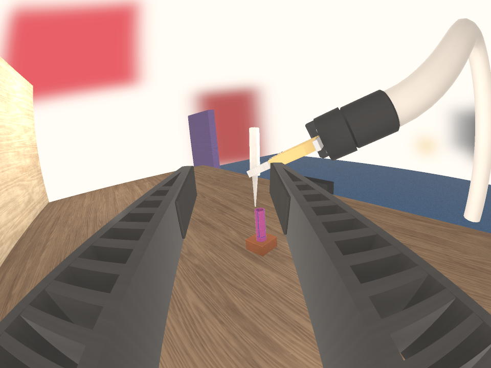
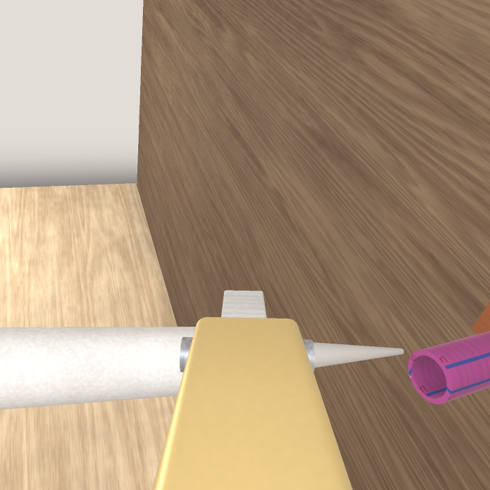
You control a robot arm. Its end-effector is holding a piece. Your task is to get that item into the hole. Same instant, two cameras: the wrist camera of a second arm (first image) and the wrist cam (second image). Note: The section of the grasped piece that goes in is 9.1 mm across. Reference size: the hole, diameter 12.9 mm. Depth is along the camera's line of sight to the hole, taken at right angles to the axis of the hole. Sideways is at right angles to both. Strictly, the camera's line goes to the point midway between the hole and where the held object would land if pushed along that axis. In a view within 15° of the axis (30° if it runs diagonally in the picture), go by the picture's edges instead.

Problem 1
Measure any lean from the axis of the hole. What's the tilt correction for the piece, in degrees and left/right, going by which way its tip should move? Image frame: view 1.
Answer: 4° right
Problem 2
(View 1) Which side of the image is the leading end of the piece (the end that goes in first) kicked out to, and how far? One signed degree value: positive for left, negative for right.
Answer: 4°
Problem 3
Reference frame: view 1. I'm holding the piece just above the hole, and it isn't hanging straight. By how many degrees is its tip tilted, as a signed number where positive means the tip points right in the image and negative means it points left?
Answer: -4°
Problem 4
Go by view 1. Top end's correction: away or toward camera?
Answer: toward
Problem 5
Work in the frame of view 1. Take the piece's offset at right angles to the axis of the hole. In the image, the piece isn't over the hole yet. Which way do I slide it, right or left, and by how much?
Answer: Right, 6 mm
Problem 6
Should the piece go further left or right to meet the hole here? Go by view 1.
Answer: right
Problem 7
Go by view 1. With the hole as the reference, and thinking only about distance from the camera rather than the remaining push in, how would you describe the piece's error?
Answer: Further from the camera than the target
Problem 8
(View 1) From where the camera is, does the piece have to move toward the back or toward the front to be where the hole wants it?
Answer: front
